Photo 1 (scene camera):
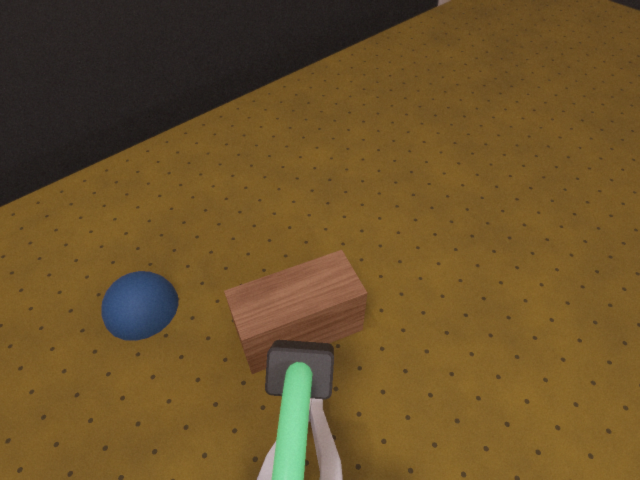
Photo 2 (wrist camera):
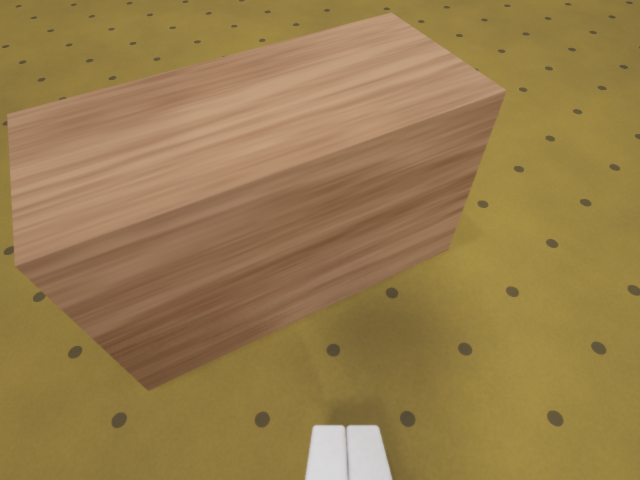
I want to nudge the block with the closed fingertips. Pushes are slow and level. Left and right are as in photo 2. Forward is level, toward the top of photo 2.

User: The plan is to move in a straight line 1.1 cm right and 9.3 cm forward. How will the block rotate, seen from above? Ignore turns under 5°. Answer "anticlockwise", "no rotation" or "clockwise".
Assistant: anticlockwise
